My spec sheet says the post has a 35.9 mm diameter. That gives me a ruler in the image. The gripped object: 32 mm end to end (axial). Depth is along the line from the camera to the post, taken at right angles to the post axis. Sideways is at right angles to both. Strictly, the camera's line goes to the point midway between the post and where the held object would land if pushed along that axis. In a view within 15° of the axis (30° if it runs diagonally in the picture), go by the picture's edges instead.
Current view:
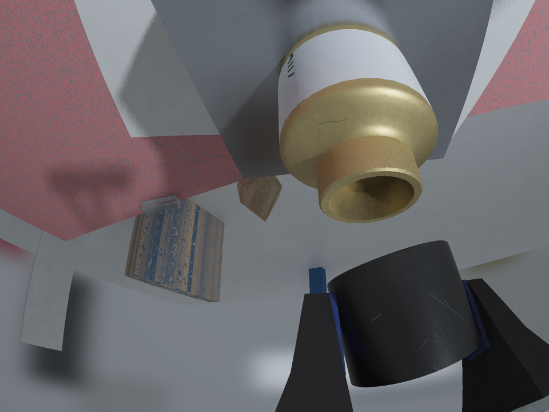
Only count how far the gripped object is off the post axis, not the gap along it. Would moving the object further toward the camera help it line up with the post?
Yes

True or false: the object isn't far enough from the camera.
False

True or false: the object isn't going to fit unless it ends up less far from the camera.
True

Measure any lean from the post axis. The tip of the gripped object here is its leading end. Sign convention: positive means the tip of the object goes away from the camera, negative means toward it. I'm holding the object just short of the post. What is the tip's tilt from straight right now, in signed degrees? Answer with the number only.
-5.5

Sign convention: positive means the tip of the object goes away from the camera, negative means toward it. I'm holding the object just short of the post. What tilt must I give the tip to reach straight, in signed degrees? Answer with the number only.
5.5

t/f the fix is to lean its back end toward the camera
true

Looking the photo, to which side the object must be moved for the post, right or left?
Left

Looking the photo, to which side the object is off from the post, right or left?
Right

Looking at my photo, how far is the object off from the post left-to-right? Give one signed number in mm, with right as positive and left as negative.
+1.8 mm

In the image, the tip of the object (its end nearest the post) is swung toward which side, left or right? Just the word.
left
